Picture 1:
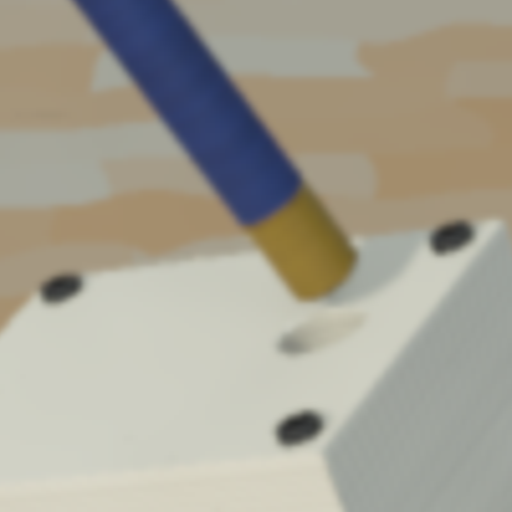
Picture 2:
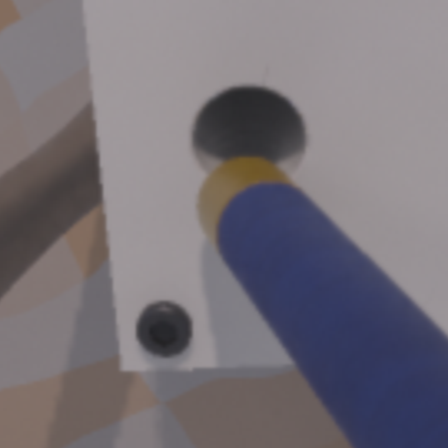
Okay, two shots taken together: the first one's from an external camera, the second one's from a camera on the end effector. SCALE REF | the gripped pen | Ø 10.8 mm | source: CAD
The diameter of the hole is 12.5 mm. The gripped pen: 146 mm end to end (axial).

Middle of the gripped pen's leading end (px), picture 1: (329, 280)
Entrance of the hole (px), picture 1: (319, 330)
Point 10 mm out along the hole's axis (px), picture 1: (296, 265)
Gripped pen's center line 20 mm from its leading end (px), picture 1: (247, 169)
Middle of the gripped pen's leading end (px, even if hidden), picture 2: (244, 204)
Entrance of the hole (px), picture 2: (249, 141)
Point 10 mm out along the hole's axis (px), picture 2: (245, 173)
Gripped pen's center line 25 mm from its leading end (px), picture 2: (289, 258)
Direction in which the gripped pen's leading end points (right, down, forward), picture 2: [-0.02, -0.20, 0.98]
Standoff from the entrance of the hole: 4.7 mm
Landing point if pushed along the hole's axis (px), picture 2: (246, 188)
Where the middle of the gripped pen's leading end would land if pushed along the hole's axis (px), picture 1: (340, 309)
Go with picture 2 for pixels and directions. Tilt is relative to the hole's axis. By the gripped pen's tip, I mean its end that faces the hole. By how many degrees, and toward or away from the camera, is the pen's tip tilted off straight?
11 degrees, away from the camera.
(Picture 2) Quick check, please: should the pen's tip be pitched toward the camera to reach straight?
Yes
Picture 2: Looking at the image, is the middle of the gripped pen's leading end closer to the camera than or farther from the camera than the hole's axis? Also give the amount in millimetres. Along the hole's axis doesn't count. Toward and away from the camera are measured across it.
5.5 mm farther
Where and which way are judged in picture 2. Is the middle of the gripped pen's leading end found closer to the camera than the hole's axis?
No
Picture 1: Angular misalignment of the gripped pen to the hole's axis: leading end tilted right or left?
Right
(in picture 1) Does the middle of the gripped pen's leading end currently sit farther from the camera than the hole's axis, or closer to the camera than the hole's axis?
Farther
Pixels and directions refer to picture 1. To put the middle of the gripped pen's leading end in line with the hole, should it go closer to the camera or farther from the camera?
Closer
